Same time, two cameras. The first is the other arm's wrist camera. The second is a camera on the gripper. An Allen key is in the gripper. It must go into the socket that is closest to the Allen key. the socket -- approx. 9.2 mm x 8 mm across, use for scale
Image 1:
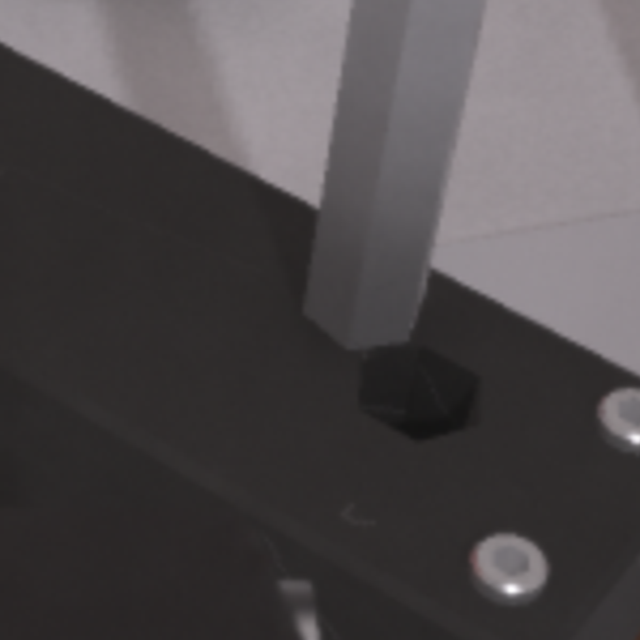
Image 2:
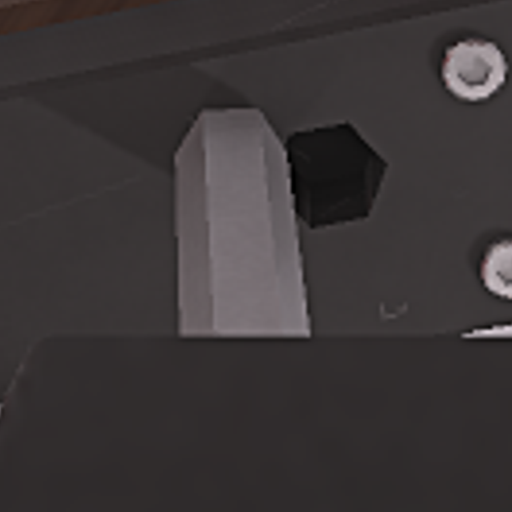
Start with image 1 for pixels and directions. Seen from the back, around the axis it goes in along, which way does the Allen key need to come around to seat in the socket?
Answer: Counterclockwise
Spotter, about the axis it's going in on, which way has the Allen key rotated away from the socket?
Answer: Clockwise
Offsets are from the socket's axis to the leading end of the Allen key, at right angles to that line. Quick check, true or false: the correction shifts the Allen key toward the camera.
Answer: True
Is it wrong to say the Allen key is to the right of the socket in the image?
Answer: Yes
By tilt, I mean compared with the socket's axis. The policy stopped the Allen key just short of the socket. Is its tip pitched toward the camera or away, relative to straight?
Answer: Its tip is pitched away from the camera.
